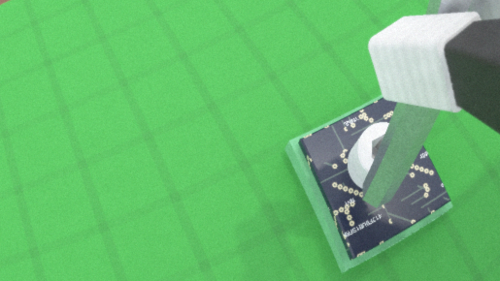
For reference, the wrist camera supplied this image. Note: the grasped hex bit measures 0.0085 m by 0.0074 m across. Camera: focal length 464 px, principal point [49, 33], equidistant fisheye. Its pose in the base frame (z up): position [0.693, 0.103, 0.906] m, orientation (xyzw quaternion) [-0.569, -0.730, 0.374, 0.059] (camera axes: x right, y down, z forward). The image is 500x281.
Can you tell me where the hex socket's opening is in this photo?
[385, 150]

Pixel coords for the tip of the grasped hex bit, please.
[376, 193]

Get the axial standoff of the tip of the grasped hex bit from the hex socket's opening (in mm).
1.3

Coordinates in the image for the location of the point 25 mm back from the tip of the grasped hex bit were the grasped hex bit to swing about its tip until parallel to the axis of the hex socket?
[413, 160]

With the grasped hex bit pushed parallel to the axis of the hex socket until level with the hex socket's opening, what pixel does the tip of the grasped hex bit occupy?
[374, 194]

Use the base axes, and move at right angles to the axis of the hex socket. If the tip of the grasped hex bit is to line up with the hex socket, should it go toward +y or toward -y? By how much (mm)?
2.2 mm +y

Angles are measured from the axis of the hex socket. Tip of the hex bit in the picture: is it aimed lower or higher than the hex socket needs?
lower

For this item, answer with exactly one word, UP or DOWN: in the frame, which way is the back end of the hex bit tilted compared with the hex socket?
UP

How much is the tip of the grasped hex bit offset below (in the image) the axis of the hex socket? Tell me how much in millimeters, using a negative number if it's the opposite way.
10.2

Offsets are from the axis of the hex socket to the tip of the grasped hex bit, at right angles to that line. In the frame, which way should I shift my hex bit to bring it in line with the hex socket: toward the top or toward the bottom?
top

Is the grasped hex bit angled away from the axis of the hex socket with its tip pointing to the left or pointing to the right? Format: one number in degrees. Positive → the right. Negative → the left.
1

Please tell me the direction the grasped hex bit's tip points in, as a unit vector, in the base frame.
[0.11, 0.03, -0.99]

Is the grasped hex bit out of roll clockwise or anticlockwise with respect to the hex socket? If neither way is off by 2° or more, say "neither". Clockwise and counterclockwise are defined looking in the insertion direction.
neither

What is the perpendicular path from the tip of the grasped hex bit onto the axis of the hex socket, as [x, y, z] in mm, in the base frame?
[-11.6, 2.2, 0.8]
